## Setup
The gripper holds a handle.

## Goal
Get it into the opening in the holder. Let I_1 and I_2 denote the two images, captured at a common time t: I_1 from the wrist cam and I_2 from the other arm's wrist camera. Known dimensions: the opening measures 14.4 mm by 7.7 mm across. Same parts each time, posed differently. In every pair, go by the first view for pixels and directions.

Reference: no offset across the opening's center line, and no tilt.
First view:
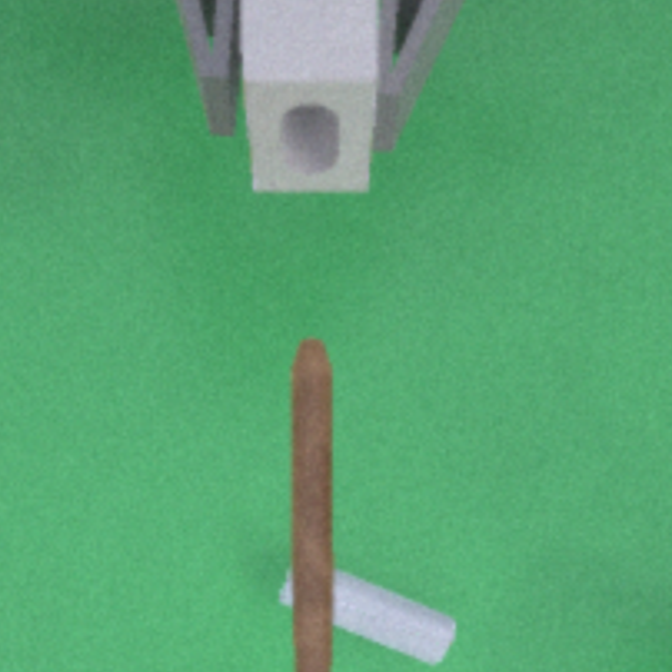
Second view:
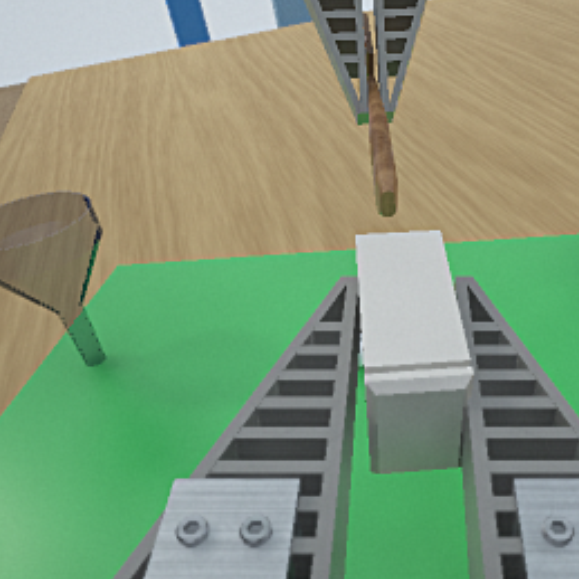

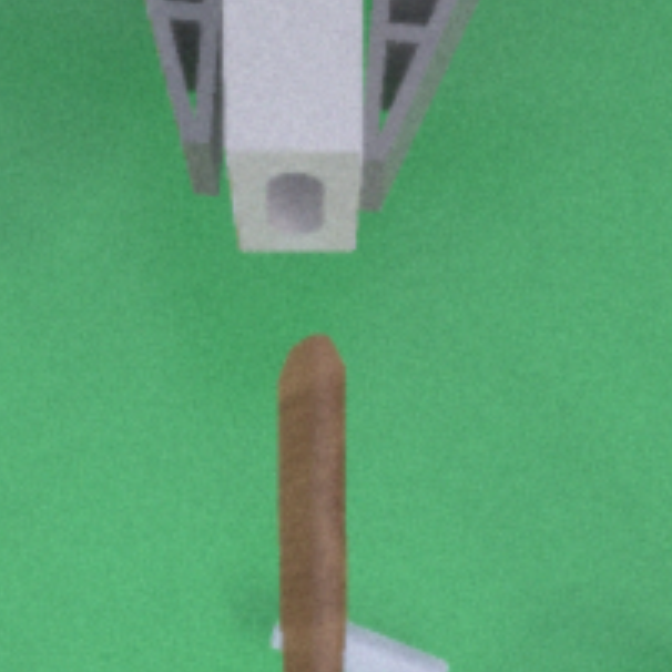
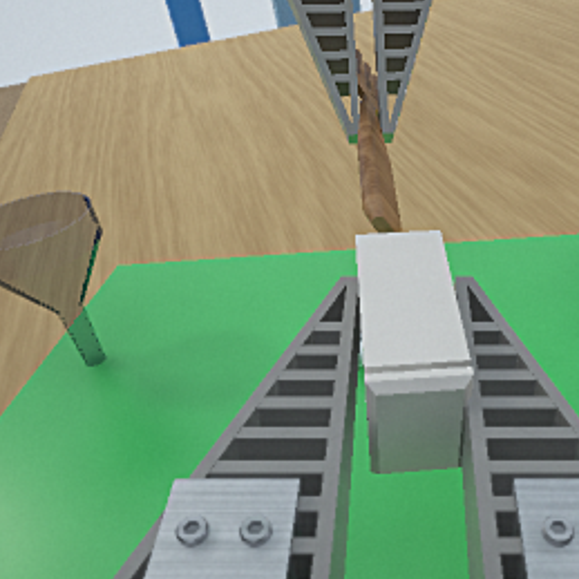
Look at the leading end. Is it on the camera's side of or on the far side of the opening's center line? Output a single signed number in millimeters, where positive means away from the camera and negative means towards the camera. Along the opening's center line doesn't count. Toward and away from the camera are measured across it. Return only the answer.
0.0

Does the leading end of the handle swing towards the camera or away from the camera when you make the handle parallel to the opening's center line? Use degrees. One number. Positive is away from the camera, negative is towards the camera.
+1.5

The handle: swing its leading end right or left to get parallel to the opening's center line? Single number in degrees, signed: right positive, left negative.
+0.1

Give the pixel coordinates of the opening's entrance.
(295,205)

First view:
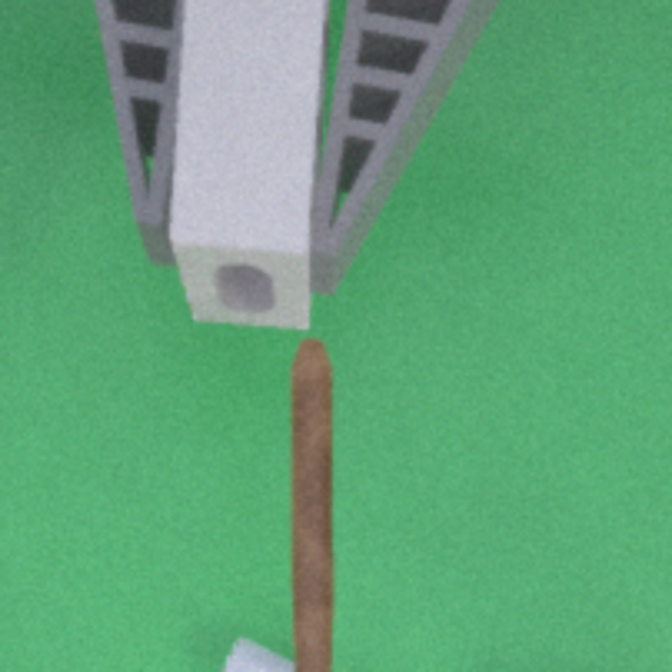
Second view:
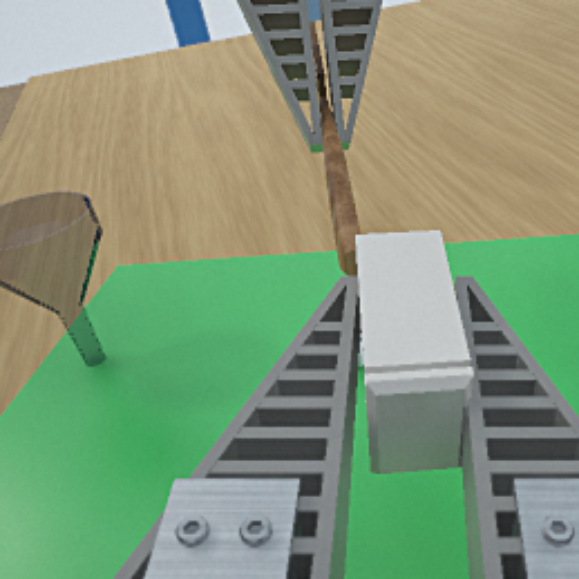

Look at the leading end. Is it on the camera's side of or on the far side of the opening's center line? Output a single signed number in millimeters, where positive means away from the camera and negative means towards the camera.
+0.3

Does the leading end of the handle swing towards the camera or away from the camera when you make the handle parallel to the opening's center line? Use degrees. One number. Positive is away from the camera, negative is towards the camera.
-3.5

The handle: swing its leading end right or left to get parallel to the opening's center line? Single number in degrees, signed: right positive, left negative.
+4.3

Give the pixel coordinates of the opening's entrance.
(245,290)

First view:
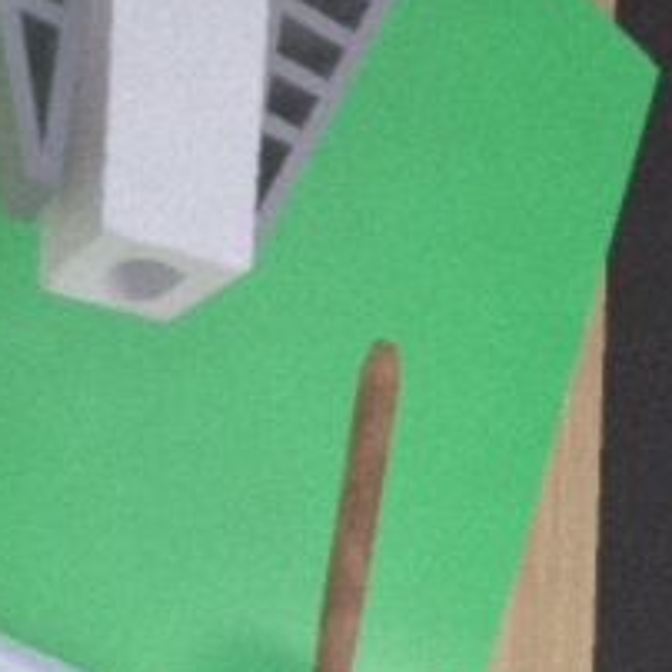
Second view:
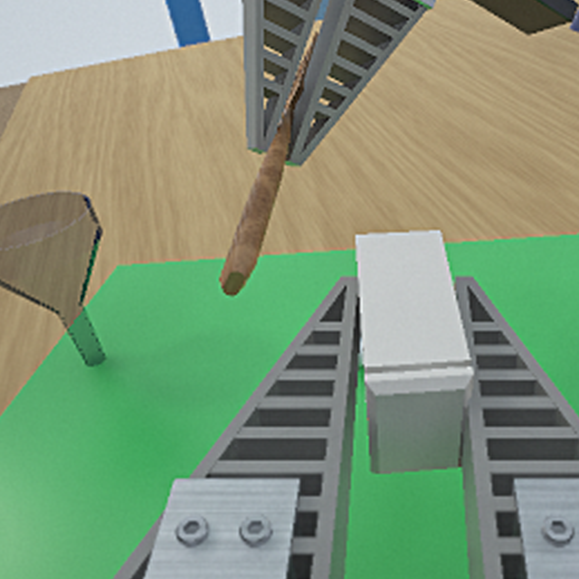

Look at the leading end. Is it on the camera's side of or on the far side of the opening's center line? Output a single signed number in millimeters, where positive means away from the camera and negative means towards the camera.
+14.6

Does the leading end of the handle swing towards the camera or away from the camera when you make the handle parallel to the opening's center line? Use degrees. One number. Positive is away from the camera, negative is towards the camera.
-5.4

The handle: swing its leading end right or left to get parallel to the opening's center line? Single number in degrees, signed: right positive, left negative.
-5.2

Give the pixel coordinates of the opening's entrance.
(139,281)
